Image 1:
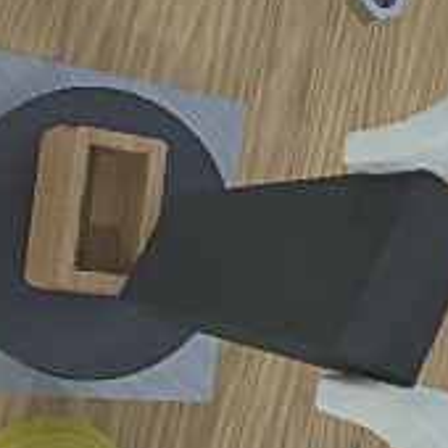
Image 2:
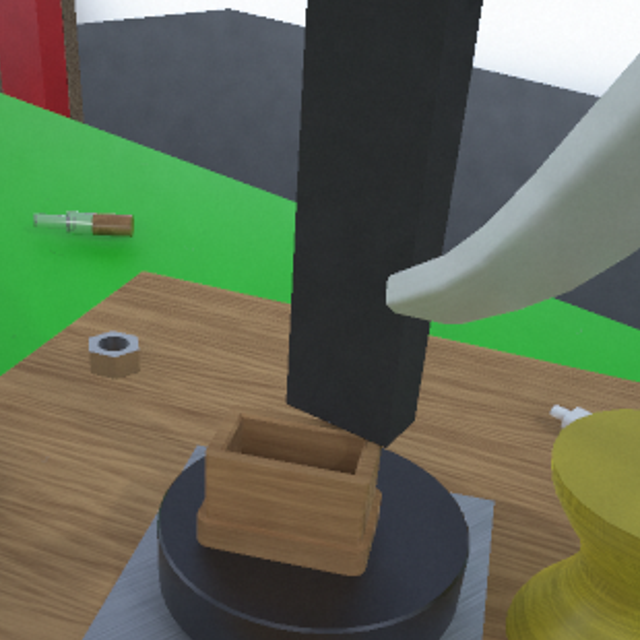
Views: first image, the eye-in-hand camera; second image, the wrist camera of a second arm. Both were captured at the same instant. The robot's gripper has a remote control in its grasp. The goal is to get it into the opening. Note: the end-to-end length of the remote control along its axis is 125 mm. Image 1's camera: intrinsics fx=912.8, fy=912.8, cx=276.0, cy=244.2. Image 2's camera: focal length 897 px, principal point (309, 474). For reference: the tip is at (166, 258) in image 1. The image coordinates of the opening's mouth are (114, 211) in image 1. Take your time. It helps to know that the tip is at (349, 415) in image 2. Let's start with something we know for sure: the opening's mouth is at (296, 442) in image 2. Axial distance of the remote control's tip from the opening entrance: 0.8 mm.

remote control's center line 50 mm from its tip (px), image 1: (235, 264)
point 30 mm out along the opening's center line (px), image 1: (153, 209)
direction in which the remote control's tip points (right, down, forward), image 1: [-0.42, -0.01, 0.91]
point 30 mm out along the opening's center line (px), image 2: (304, 340)
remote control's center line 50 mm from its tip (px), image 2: (367, 245)
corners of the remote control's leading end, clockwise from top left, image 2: (291, 406), (317, 386), (408, 424), (384, 447)
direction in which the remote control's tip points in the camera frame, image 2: [-0.06, 0.77, 0.63]
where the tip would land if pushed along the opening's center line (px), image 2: (349, 418)
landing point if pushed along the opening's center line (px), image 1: (165, 258)

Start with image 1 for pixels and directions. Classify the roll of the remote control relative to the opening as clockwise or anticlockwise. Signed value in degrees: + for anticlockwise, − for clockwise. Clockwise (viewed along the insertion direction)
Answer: -22

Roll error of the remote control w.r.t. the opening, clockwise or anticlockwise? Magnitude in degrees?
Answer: clockwise, 22°

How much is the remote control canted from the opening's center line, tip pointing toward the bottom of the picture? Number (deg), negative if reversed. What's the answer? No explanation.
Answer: 0

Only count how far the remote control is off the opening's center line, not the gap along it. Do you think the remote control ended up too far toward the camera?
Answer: No

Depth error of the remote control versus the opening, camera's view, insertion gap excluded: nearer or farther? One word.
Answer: farther

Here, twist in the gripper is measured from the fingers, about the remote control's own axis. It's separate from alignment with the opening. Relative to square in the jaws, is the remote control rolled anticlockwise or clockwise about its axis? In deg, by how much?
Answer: clockwise, 22°

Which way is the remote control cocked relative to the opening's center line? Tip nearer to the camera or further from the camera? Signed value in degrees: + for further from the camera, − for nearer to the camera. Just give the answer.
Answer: 3

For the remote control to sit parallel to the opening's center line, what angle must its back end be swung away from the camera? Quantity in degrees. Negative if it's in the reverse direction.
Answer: 3

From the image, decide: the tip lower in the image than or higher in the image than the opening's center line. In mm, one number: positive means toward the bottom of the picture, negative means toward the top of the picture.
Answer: 12.5

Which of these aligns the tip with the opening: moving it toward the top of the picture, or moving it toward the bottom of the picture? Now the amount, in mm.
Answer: up, 12.5 mm

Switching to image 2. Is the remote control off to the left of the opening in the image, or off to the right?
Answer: It's off to the right.

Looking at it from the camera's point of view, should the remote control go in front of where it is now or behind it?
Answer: front

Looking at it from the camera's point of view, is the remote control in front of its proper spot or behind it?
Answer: behind
